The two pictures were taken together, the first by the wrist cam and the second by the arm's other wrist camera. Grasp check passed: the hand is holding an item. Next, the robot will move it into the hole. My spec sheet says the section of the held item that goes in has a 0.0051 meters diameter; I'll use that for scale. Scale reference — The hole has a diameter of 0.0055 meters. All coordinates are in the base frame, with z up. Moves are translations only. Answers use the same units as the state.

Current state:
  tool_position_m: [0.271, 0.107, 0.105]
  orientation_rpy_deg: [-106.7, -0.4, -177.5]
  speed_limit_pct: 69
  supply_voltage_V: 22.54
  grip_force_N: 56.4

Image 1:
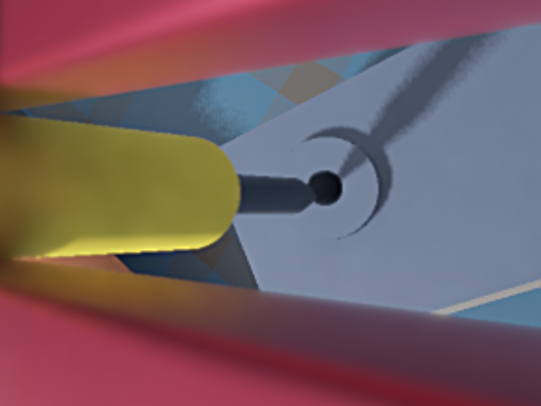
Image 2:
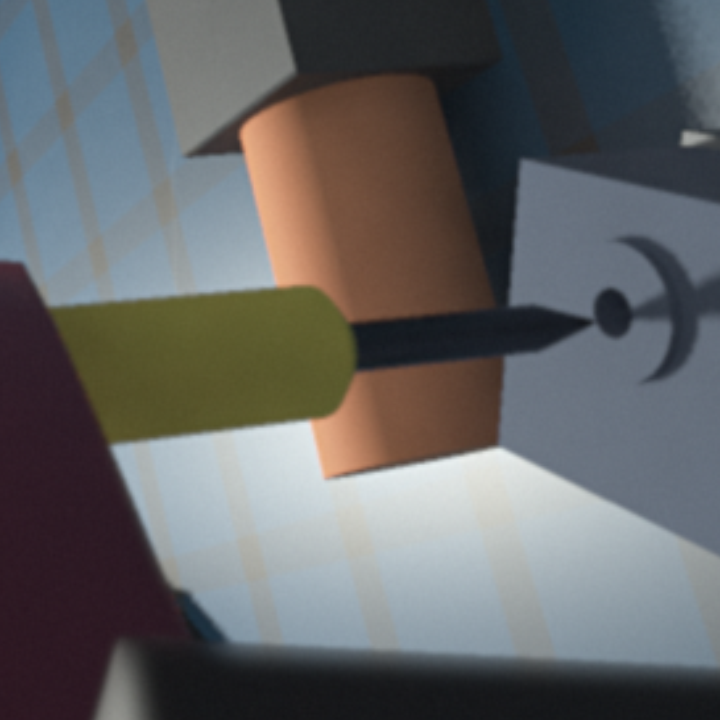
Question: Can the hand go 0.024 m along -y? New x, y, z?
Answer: [0.271, 0.083, 0.105]
